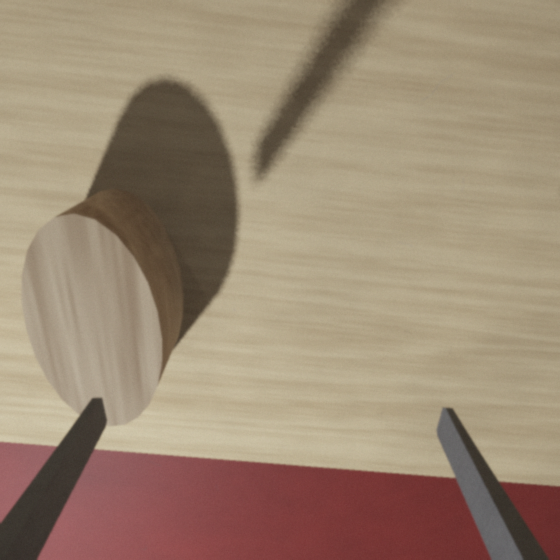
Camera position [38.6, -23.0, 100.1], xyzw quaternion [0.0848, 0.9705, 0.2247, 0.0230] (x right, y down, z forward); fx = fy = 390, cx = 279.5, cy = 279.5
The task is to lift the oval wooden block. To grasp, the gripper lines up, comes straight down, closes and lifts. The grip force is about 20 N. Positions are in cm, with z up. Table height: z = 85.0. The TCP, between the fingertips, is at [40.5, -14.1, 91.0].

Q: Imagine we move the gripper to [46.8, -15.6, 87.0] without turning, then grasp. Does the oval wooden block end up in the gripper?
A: Yes

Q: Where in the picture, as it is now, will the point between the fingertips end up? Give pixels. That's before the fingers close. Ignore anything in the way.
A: [113, 331]
